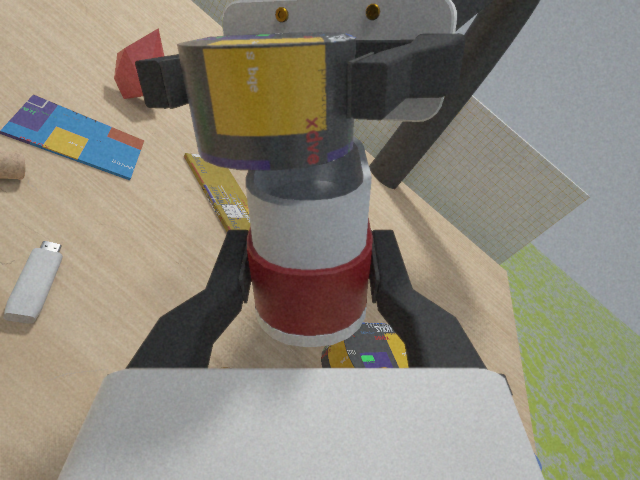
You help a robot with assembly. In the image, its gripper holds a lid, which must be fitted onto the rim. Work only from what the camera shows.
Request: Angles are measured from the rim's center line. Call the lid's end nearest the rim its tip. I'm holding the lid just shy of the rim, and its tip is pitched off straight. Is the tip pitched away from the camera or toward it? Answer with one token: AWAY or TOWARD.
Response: TOWARD
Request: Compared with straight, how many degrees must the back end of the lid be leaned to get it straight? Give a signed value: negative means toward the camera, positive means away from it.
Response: -5°
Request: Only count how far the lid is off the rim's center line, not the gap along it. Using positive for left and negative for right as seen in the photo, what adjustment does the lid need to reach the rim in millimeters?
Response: -8.8 mm
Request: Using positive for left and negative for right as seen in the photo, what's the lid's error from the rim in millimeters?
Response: +8.8 mm
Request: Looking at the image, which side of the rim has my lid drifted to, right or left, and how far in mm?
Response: Left, 8.8 mm
